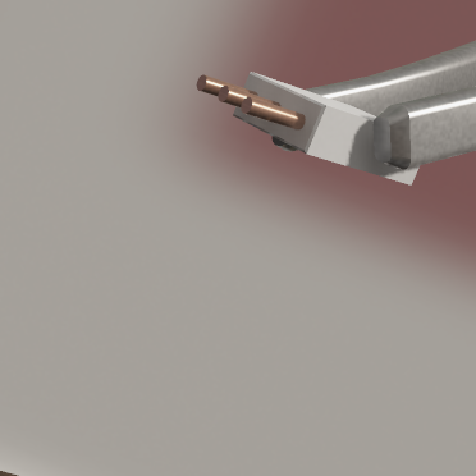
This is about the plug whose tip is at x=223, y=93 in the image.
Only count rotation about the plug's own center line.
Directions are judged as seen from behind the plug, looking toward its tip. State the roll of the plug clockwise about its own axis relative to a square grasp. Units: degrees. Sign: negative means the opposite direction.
-12
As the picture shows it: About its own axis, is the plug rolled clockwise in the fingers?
yes
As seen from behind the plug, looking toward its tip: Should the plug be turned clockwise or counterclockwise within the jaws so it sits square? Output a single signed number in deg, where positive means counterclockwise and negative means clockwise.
-12
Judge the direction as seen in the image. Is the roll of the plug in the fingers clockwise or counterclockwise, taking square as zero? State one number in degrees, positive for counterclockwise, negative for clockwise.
-12
